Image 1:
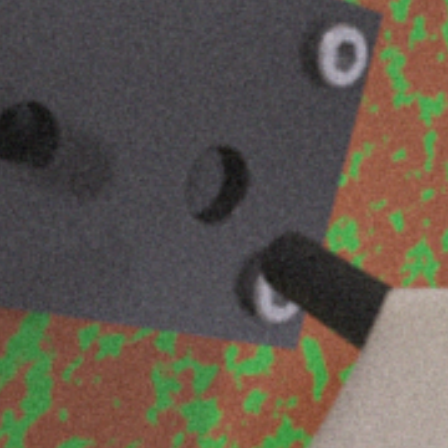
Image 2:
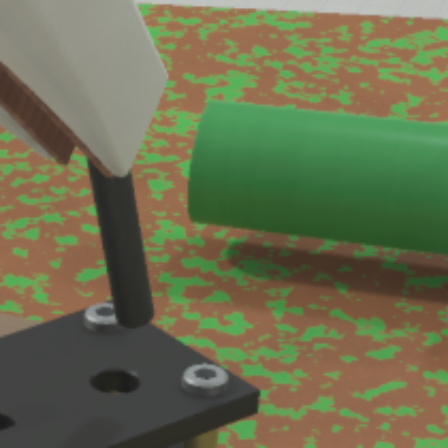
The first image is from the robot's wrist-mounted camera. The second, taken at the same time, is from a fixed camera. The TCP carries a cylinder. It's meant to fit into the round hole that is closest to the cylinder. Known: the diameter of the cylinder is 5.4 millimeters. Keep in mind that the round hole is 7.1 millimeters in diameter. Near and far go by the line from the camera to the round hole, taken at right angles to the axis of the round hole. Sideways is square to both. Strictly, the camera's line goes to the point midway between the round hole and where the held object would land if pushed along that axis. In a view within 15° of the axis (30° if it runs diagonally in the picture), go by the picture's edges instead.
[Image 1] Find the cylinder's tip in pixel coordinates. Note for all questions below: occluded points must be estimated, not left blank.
[286, 260]
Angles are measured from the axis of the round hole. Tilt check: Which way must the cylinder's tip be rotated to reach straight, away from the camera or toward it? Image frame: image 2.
The tip must be rotated 14.3° toward the camera.
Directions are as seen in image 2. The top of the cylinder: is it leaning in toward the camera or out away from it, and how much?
In toward the camera, 14.3 degrees
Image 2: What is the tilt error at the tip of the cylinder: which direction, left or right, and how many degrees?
Right, 9.4°
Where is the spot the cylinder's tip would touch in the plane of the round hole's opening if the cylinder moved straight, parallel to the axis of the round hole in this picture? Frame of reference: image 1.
[200, 232]
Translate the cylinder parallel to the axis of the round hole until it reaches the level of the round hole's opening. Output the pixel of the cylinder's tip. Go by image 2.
[131, 395]
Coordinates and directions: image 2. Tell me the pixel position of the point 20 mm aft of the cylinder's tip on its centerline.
[116, 208]
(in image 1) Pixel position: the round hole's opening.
[218, 185]
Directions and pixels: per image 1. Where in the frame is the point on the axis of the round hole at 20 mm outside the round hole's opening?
[362, 227]
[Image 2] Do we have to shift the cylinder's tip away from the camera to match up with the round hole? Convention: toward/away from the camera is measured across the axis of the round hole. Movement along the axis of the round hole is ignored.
yes
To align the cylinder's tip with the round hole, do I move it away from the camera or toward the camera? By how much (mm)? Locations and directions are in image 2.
away, 3.9 mm
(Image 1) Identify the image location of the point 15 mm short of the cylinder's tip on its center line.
[359, 307]
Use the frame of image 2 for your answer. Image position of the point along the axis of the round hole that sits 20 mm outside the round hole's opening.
[121, 257]
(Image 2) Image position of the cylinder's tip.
[135, 318]
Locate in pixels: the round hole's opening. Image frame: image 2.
[115, 381]
